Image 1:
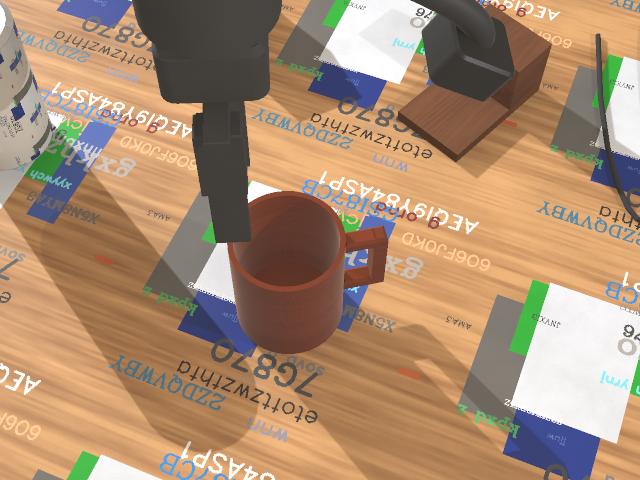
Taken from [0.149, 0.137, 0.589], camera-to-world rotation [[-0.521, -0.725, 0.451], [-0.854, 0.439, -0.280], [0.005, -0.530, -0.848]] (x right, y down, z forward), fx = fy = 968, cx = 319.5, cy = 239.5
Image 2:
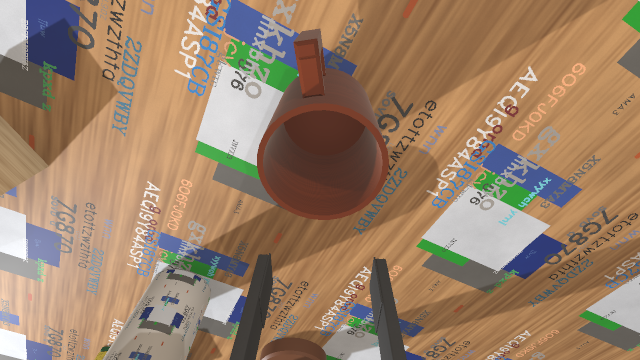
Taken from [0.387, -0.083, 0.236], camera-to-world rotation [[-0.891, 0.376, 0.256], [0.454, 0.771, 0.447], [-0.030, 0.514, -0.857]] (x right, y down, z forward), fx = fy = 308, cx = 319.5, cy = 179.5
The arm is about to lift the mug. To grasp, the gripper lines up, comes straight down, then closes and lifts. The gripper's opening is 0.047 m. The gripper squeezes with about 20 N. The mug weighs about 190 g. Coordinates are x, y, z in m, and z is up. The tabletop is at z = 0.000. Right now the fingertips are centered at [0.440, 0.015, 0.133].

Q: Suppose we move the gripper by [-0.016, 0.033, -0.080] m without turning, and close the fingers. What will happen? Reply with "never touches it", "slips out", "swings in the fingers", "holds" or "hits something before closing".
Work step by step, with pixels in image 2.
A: Open fingertips: [332, 207] and [396, 209]
Their height above the table: 0.053 m
Way in: clear.
Between the pads: nothing. They close 0.005 m to the side of it.
Answer: never touches it
